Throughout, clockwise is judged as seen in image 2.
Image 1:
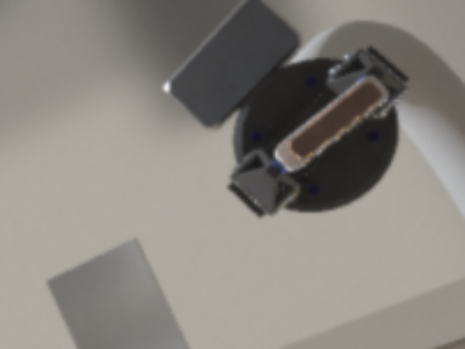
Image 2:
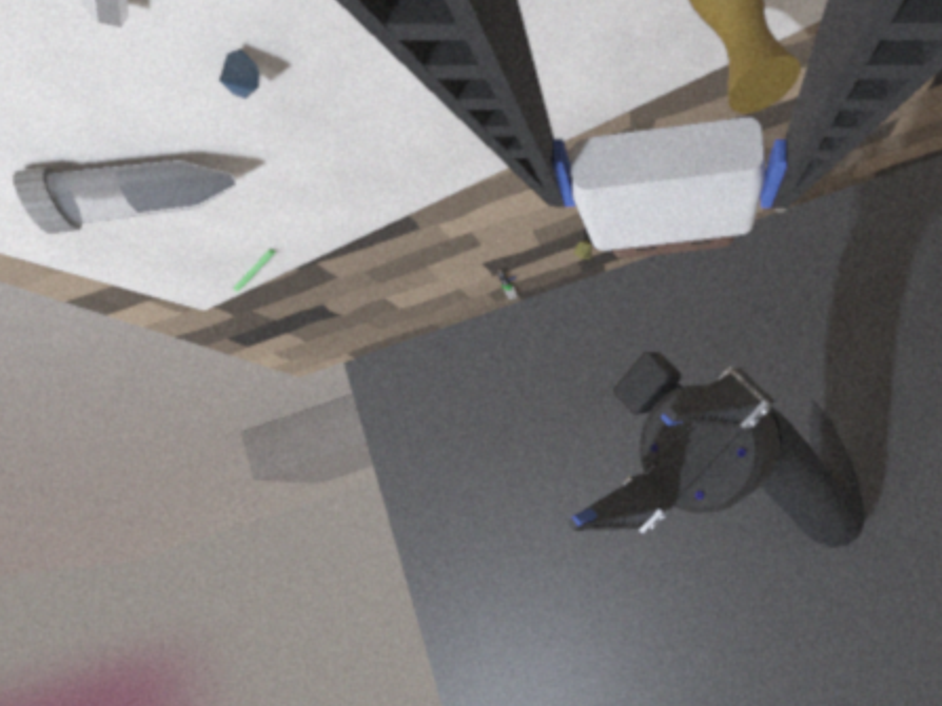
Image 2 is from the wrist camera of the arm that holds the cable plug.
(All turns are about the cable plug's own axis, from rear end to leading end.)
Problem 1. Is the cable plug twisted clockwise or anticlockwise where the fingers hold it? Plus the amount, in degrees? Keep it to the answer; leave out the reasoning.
6° anticlockwise
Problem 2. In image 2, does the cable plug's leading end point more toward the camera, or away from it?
Away
